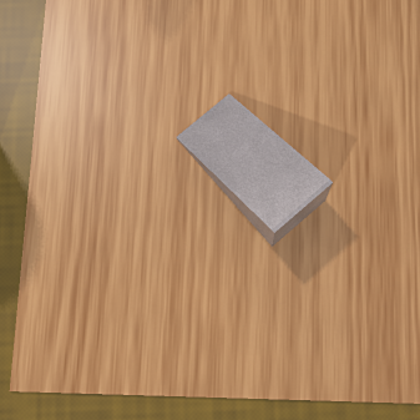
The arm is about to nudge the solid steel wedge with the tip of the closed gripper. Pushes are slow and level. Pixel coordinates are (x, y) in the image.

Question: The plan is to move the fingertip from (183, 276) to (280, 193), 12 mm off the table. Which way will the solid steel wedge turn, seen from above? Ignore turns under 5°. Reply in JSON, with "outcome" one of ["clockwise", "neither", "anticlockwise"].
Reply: {"outcome": "anticlockwise"}
